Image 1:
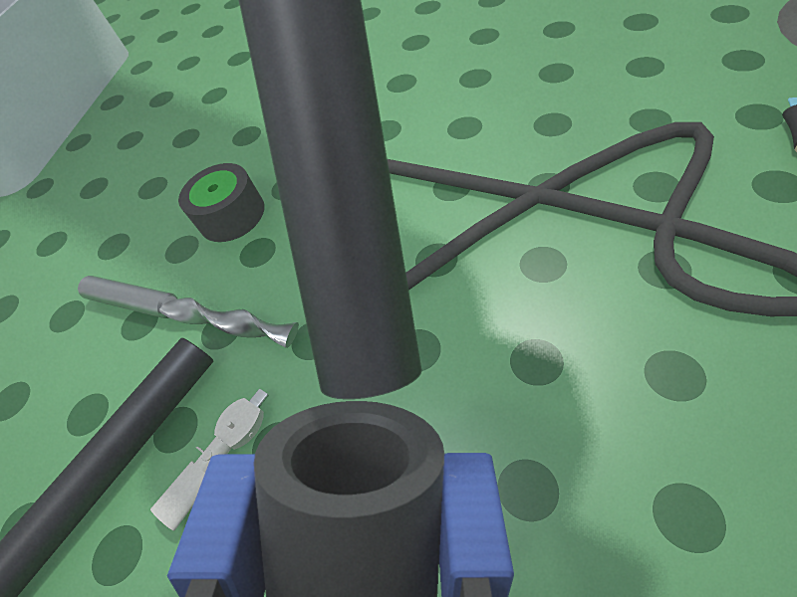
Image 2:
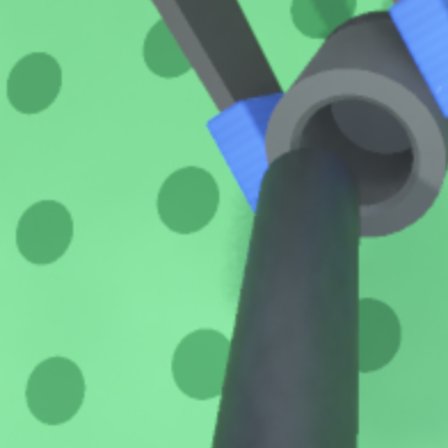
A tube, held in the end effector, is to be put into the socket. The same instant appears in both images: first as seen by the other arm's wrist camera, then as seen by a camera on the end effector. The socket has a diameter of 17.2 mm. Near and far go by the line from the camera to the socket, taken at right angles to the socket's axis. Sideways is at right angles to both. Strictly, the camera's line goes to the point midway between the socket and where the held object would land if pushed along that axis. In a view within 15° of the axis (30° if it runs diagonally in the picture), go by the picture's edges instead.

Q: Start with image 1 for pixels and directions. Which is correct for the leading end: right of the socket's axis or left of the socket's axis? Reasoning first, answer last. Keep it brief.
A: Leading end at (371, 377), socket at (350, 448)
Gap along the axis ≈ 12.4 mm
Pushed straight in, it lands at (371, 456)
Its miss has a component of 20.5 px right
Scale that way ≈ 7.0 px/mm
Offset = 20.5 / 7.0 = 2.9 mm
Final answer: Right
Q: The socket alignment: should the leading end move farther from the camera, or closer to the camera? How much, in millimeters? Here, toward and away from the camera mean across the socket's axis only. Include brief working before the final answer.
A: Image 1: leading end at (371, 377), socket at (350, 448)
Image 2: leading end at (309, 193), socket at (354, 157)
Let g be the gap along the axis, d the offset away from image 1's camera, and s the offset to the right in image 1
s ≈ 2.9 mm
In image 1 it looks 8.9 mm out along the axis: 0.82 g + 0.58 d - 0.01 s = 8.9
In image 2 it looks -3.1 mm across the axis (right is positive): 0.91 d - 0.42 s = -3.1
Solving: g = 12.4 mm, d = -2.1 mm
Final answer: Farther, 2.1 mm
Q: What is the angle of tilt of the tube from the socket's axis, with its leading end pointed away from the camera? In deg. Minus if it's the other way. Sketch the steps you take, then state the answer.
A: If it were straight, the tube would be seen about 63° from end-on
It's seen about 70° from end-on
Its back end leans 70 - 63 = 7° farther from the camera, so its leading end points closer to the camera
Final answer: -7
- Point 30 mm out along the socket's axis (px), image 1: (346, 244)
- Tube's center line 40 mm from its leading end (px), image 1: (311, 59)
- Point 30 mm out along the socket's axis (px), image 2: (301, 255)
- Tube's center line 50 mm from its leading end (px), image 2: (288, 415)
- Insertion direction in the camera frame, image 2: [0.19, -0.50, 0.85]
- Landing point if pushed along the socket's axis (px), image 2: (330, 156)
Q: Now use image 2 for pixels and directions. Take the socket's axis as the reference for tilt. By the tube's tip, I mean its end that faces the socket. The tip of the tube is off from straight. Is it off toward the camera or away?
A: away
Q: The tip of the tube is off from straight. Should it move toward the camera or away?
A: toward
